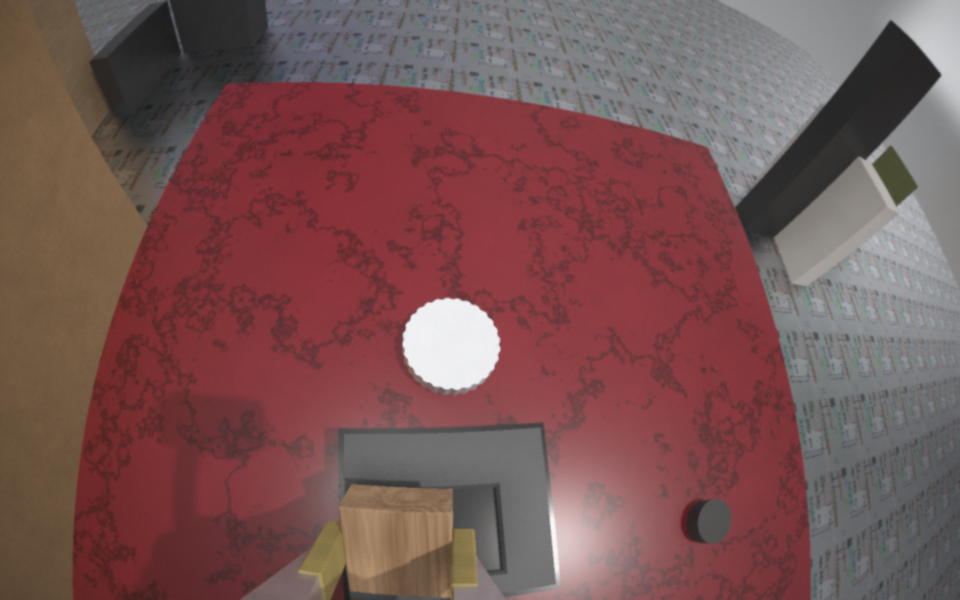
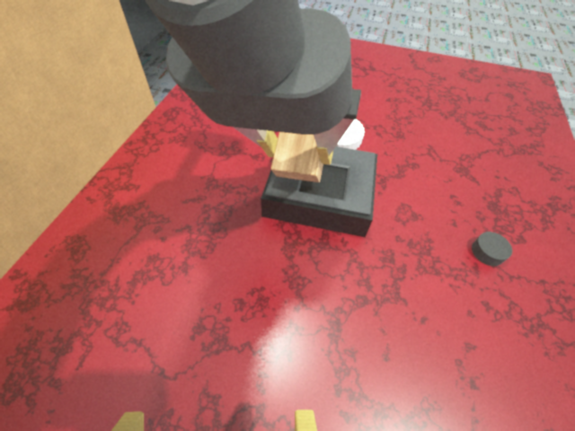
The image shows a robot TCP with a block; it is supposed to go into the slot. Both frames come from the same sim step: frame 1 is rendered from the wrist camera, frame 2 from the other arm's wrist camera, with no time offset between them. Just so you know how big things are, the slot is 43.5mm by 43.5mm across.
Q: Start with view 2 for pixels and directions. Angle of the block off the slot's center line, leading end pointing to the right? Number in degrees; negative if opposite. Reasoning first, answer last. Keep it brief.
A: Leading end at [302, 158]
20 mm back along its center line: [298, 150]
If it were straight, that would be at [303, 142]
The difference has a component of 4.0 px to the left
At about 1.09 px/mm, that's 4.0 / 1.09 = 3.7 mm
Its tail end leans asin(3.7 / 20) = 11° that way, so its leading end points to the right
=> 11
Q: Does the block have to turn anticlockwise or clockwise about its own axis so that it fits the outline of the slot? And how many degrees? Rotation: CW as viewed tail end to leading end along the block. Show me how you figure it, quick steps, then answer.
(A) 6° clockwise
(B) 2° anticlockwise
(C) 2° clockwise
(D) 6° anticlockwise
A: Across its leading end, its midline runs from [281, 155] to [323, 161]
Matched to the slot, that would run from [281, 156] to [323, 160]
So it's rolled about 2° clockwise
=> B
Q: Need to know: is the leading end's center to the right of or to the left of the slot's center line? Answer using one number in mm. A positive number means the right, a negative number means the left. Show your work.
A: Leading end at [302, 158], slot at [324, 178]
Gap along the axis ≈ 17.6 mm
Pushed straight in, it lands at [300, 171]
Its miss has a component of 24.1 px to the left
Scale that way ≈ 1.0 px/mm
Offset = 24.1 / 1.0 = 24.1 mm
=> -24.1
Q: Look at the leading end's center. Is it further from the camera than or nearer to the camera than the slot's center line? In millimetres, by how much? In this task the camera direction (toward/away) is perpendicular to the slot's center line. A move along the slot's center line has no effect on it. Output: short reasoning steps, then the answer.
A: Leading end at [302, 158], slot at [324, 178]
Gap along the axis ≈ 17.6 mm
Pushed straight in, it lands at [300, 171]
Its miss has a component of 4.3 px further from the camera
Scale that way ≈ 0.73 px/mm
Offset = 4.3 / 0.73 = 5.9 mm
=> 5.9 mm further
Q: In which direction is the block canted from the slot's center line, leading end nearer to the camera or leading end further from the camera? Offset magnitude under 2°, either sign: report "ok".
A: Further
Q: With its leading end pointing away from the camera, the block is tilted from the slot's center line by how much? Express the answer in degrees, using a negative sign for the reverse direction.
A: 27
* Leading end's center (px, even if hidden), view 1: [403, 529]
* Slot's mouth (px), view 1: [455, 532]
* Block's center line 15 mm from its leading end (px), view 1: [399, 547]
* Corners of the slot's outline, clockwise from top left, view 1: [407, 491], [496, 486], [503, 570], [413, 578]
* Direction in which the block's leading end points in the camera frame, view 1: [-0.04, -0.01, 1.00]
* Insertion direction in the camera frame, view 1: [-0.17, 0.45, 0.88]
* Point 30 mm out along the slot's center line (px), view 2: [328, 156]
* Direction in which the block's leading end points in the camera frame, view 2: [0.21, 0.19, 0.96]
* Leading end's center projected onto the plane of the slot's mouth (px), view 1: [403, 526]
